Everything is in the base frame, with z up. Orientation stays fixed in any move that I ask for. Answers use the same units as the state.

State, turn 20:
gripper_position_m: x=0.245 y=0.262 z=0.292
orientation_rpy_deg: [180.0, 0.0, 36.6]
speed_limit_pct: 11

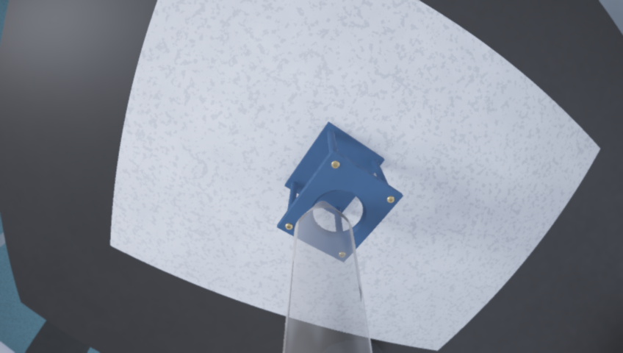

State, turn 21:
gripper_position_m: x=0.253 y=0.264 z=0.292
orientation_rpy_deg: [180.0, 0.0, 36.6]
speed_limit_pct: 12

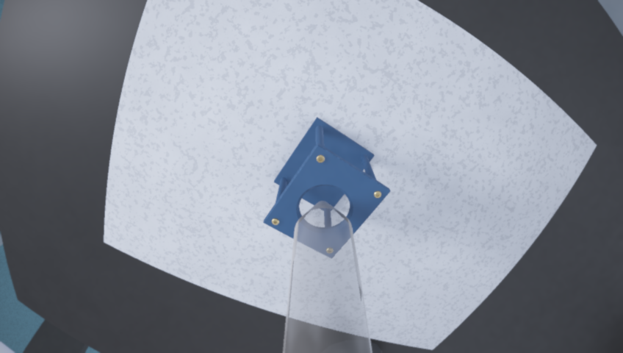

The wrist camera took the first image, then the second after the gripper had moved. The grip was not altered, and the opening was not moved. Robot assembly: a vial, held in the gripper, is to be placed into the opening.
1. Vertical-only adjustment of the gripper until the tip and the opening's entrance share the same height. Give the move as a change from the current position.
x=0.000 y=0.000 z=-0.005

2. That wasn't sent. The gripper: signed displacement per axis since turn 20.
x=0.008 y=0.002 z=0.000
